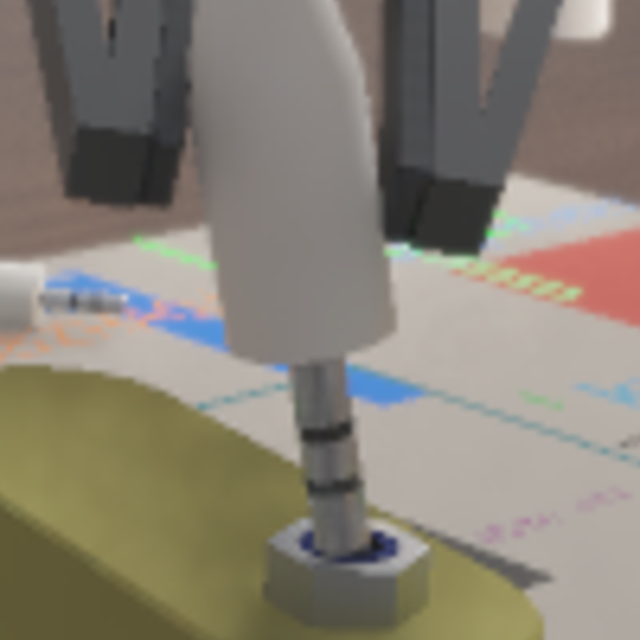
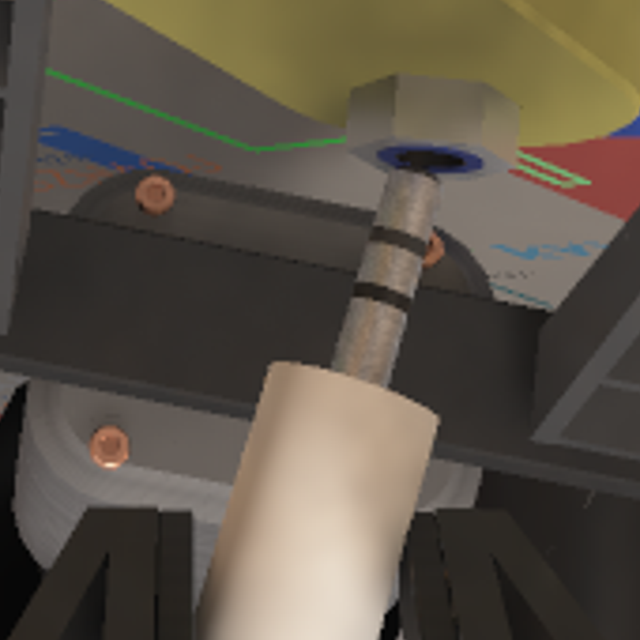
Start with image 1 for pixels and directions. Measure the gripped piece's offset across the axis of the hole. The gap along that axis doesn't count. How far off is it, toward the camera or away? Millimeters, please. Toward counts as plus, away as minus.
+2.0 mm
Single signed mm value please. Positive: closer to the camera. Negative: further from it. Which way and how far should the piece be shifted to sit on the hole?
-2.0
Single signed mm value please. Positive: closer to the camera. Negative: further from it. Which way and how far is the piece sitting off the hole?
2.0
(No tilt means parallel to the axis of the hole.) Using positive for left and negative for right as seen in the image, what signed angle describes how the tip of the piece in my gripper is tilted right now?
-12°
